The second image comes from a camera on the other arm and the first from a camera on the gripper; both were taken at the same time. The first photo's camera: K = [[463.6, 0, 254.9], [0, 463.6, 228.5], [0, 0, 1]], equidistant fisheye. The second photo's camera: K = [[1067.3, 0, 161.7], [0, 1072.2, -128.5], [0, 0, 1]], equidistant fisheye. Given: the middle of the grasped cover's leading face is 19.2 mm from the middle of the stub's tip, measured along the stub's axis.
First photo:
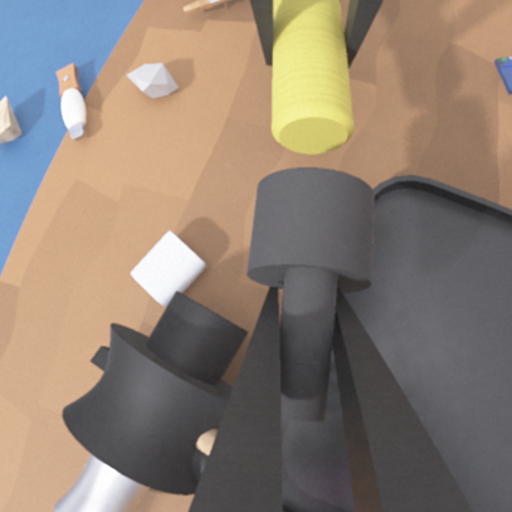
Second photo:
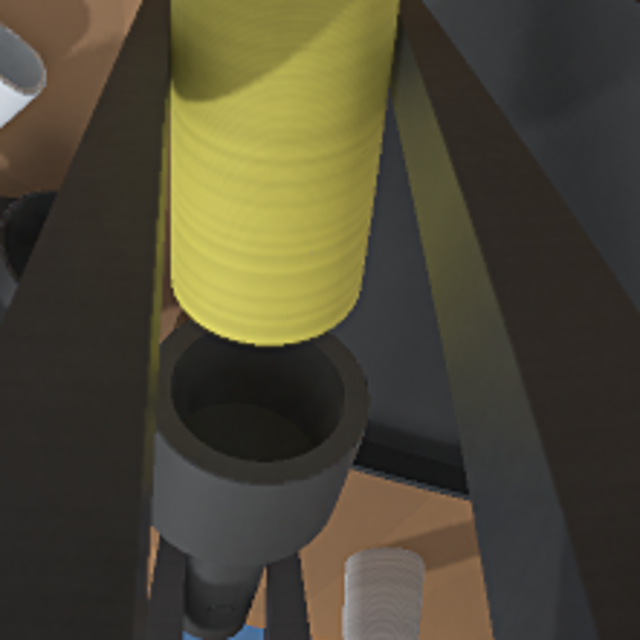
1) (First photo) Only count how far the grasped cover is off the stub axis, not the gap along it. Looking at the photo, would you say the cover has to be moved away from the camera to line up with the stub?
Yes
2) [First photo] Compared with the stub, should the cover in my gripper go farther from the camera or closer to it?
It should go farther from the camera.
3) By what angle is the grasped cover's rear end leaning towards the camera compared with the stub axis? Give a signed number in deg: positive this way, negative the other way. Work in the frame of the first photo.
-2
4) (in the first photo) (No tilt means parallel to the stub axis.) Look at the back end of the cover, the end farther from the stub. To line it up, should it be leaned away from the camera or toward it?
Toward it
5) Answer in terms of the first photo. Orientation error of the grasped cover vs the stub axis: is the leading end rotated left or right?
Right
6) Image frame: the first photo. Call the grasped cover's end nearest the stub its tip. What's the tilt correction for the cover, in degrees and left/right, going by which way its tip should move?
5° left
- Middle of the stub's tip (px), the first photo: (313,136)
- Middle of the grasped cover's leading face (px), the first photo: (315,193)
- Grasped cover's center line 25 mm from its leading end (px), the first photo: (308,284)
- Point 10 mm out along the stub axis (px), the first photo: (314,166)
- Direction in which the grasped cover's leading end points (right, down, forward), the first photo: [0.11, -0.94, 0.31]
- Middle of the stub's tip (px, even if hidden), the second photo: (265,285)
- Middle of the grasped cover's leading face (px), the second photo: (258,389)
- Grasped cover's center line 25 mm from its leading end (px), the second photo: (235,481)
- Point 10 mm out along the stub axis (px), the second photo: (261,337)
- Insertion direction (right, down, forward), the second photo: [0.00, -0.92, -0.40]
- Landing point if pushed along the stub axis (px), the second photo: (266,295)
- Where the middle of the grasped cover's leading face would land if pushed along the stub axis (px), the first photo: (313,133)
